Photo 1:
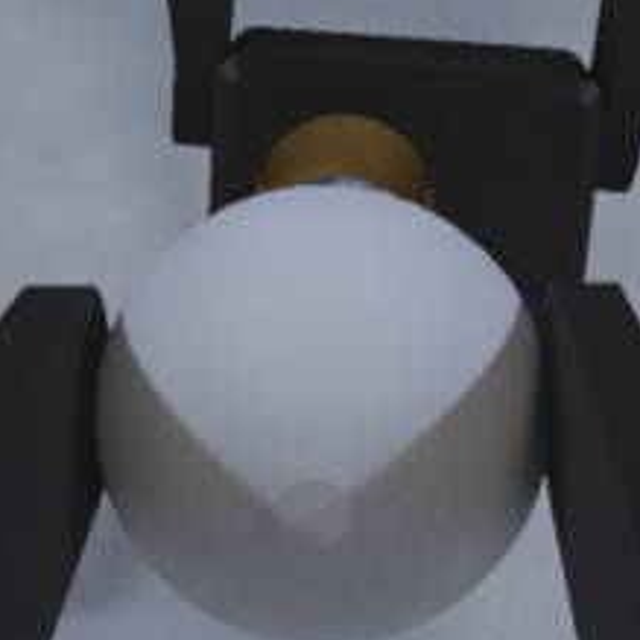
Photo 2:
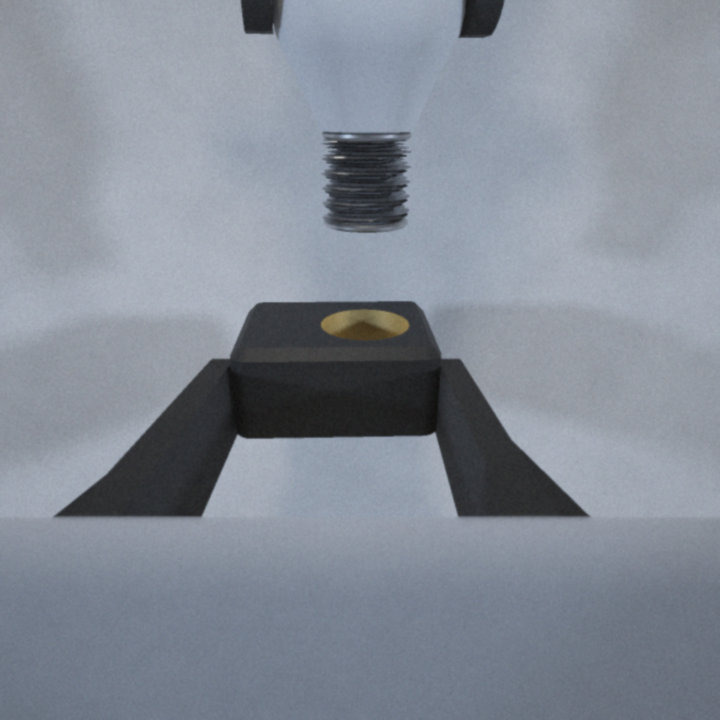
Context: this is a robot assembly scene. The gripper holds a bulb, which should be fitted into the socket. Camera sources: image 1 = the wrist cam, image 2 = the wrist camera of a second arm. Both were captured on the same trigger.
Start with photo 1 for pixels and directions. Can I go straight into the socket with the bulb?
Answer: Yes. It's lined up and straight, so push it straight in.
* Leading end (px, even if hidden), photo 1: [338, 258]
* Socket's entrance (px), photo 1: [343, 200]
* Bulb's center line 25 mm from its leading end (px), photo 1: [329, 354]
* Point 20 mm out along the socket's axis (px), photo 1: [338, 257]
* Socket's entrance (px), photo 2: [365, 323]
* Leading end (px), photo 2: [365, 224]
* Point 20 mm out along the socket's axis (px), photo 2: [365, 227]
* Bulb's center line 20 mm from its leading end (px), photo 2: [366, 112]
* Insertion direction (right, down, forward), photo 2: [0.00, 0.91, 0.41]
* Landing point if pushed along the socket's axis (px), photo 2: [365, 323]
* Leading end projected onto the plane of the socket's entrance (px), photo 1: [343, 200]
